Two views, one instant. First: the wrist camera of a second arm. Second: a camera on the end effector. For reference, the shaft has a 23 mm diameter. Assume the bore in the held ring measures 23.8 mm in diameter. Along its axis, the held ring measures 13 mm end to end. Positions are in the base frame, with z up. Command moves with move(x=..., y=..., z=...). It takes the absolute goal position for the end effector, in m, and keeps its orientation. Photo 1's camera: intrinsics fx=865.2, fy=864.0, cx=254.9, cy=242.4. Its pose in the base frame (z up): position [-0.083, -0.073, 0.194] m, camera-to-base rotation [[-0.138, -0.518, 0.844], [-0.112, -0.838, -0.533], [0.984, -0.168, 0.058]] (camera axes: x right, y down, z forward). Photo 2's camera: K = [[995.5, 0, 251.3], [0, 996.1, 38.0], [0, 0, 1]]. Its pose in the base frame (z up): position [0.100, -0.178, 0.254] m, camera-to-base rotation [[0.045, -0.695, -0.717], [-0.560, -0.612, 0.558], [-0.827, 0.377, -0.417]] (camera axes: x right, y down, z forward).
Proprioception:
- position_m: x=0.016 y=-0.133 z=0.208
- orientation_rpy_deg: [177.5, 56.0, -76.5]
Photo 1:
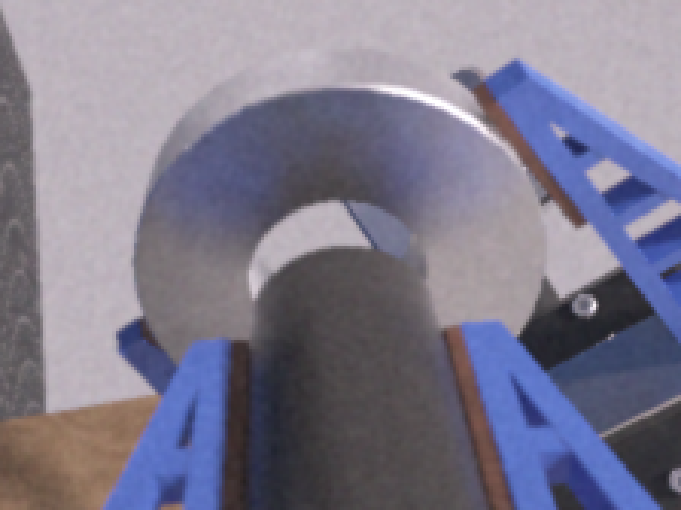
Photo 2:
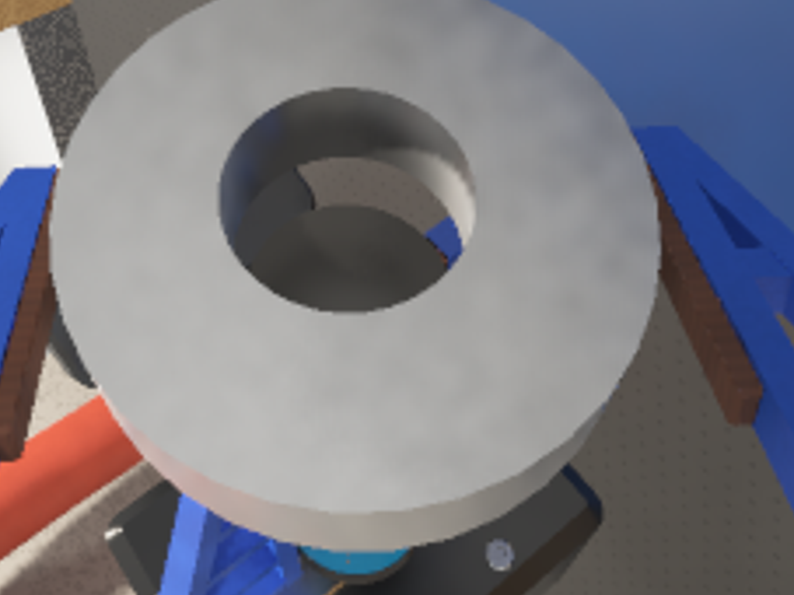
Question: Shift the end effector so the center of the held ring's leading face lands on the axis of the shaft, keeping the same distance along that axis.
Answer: move(x=0.016, y=-0.133, z=0.208)

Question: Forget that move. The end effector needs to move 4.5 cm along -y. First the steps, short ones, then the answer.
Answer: Now at x=0.016 y=-0.133 z=0.208
Move by x=0.000 y=-0.045 z=0.000
x: 0.016 + 0.000 = 0.016
y: -0.133 - 0.045 = -0.178
z: 0.208 + 0.000 = 0.208
Answer: move(x=0.016, y=-0.178, z=0.208)
